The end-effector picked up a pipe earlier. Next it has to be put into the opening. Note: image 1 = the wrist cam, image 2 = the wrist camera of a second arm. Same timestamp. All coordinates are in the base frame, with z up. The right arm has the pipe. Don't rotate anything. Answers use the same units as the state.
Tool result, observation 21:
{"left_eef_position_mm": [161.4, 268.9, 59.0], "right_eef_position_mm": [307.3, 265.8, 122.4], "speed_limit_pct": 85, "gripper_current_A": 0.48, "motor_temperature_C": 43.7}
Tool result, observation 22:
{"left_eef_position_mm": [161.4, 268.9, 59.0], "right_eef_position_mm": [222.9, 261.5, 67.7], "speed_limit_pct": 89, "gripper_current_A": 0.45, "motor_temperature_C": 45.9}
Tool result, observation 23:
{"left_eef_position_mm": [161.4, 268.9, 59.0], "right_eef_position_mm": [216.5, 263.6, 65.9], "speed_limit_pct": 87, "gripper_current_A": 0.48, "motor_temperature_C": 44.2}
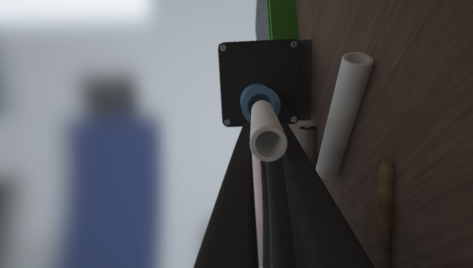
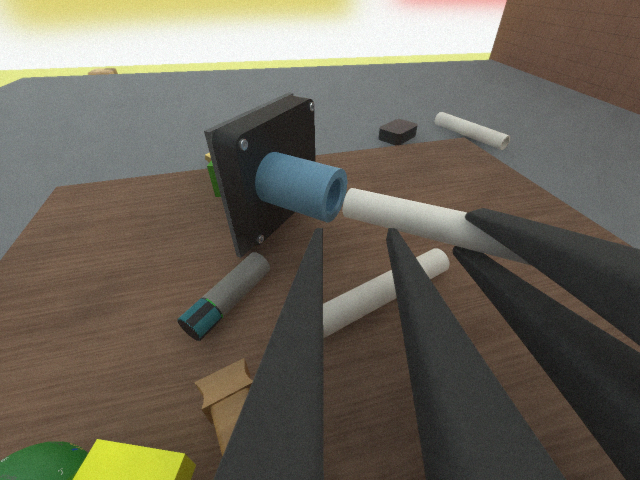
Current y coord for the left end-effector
268.9 mm
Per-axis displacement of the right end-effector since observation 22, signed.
[-6.4, 2.1, -1.8]
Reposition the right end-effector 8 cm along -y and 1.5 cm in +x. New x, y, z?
[231.5, 183.6, 65.9]
